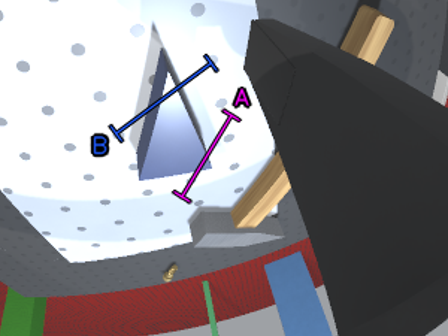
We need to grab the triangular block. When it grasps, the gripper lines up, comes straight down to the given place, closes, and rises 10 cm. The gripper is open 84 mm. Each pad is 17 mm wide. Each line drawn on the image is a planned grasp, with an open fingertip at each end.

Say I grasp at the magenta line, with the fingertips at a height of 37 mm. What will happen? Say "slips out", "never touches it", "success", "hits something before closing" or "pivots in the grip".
never touches it
